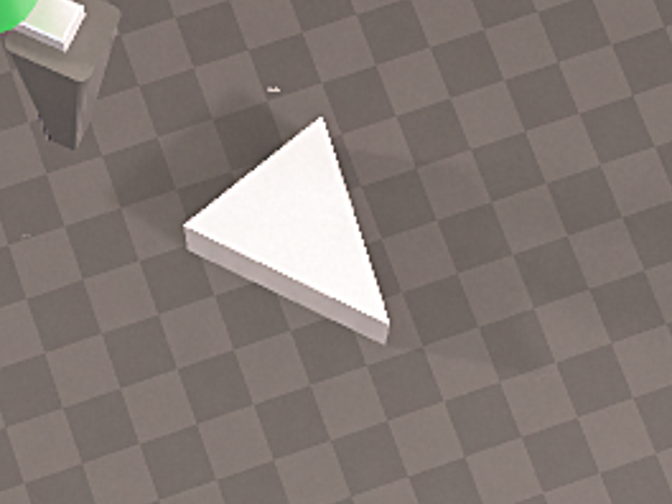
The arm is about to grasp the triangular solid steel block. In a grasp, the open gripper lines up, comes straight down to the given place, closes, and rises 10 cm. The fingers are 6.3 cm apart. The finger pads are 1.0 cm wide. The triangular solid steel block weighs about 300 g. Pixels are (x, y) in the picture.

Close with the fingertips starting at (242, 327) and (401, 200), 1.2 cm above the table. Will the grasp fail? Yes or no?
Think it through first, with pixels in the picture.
Way in: clear.
The fingers overlap it by 1.1 cm from their tips.
Width at the pads: 2.8 cm
Once gripped, the pads press on it about 25° from head-on.
Weight: about 300 g
Center of mass: (297, 233), 1.2 cm horizontally from the middle of where it's gripped
The pads can hold that.
Answer: No
